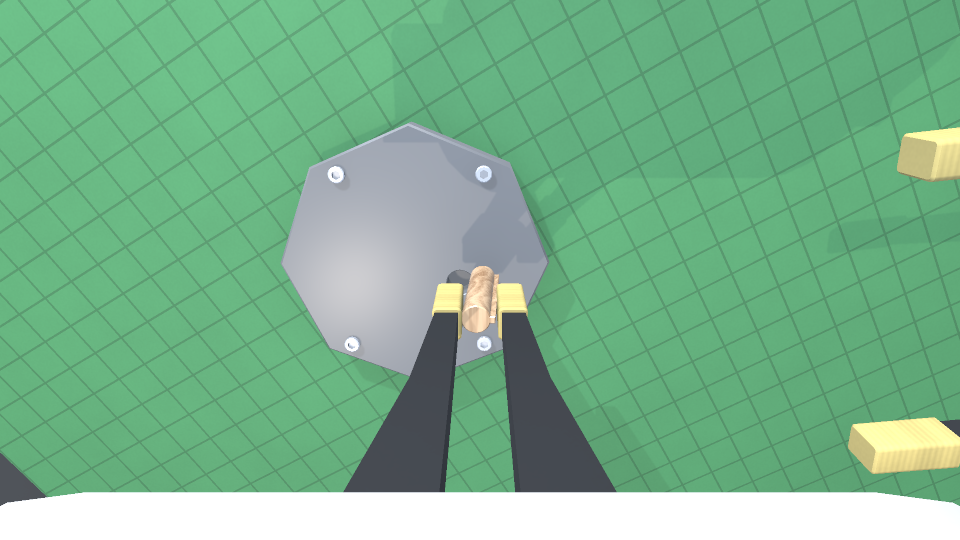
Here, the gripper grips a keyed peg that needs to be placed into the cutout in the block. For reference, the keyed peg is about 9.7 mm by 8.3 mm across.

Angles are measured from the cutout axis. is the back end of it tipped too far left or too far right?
left

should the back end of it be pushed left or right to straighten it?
right

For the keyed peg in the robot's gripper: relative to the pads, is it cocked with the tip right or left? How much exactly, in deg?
Right, 3 deg

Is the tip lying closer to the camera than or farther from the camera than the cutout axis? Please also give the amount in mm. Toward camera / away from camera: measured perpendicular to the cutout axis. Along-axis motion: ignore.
Closer, 3.6 mm

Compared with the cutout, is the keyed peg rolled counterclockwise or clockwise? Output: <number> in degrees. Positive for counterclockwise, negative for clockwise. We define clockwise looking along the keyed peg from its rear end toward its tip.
0
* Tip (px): (482, 277)
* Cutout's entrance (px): (459, 282)
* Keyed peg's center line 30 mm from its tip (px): (477, 312)
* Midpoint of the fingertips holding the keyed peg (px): (480, 297)
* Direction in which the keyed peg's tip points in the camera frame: [0.06, -0.33, 0.94]
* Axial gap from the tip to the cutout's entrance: 3.1 mm
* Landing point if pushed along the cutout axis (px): (482, 274)
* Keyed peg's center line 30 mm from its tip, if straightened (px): (483, 312)
